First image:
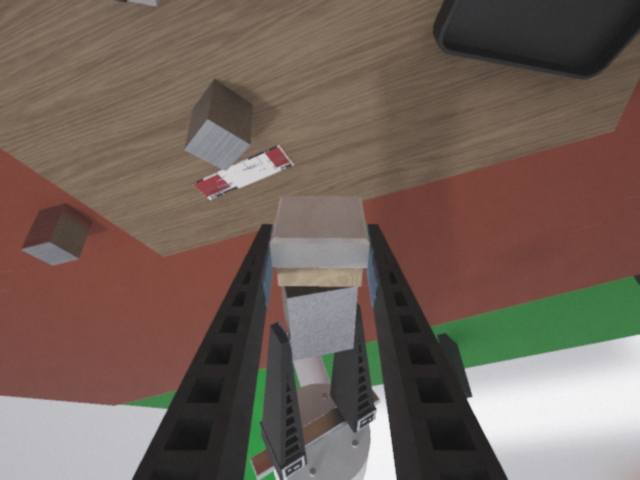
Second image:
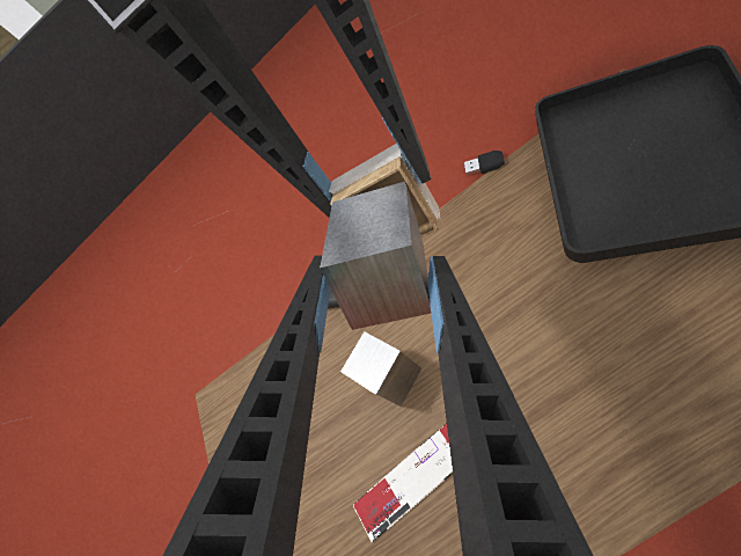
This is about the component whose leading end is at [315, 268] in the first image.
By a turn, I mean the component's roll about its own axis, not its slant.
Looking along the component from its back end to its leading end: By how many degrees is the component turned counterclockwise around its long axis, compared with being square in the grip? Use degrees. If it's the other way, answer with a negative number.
17
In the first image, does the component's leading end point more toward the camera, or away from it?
toward
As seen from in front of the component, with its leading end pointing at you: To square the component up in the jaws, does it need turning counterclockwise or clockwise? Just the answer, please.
counterclockwise
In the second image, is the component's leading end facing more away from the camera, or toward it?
away
